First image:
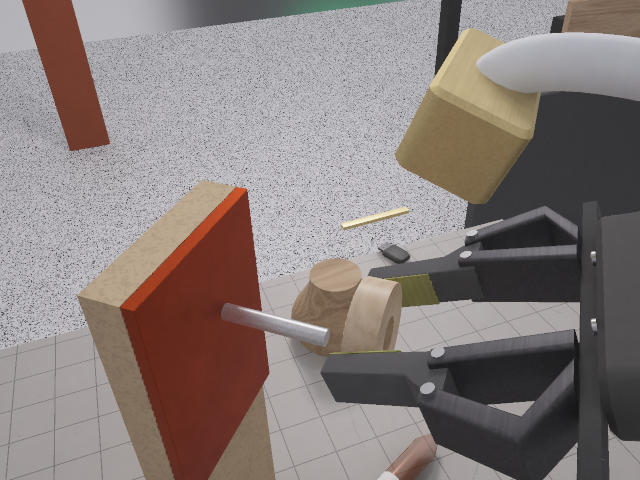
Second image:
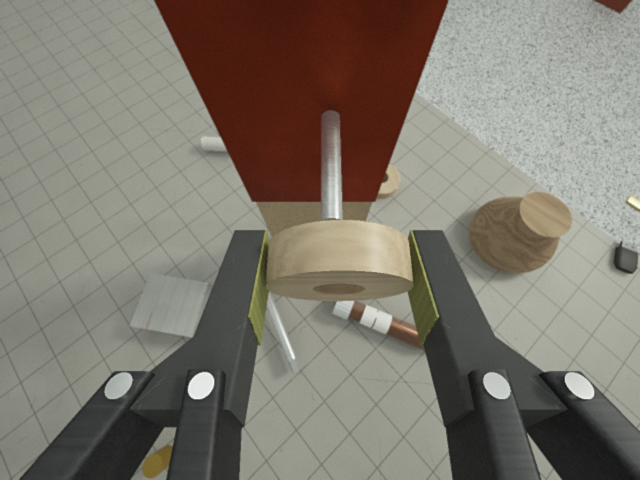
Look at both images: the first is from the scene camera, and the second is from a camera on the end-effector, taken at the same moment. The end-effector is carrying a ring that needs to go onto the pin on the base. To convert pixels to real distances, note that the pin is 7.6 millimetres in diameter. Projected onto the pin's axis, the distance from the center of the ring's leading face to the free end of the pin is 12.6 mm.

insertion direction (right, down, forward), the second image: [0.00, -0.93, 0.36]
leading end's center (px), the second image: (337, 248)
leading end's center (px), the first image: (357, 328)
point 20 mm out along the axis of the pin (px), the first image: (373, 350)
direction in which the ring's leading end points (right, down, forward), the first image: [-0.93, -0.18, 0.33]
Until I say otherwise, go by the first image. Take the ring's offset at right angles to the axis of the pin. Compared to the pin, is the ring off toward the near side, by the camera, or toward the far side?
Toward the near side, 5 mm.
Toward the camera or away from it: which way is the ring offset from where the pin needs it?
Toward
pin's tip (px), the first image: (326, 337)
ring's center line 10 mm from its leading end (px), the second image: (338, 280)
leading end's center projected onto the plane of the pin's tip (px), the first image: (327, 320)
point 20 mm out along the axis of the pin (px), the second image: (332, 277)
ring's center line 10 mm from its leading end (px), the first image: (381, 334)
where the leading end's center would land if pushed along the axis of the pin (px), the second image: (337, 211)
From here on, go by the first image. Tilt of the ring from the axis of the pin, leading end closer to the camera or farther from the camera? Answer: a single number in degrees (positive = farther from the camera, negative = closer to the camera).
1
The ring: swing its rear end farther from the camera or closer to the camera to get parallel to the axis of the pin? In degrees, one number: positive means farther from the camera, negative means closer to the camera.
1
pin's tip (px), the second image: (331, 222)
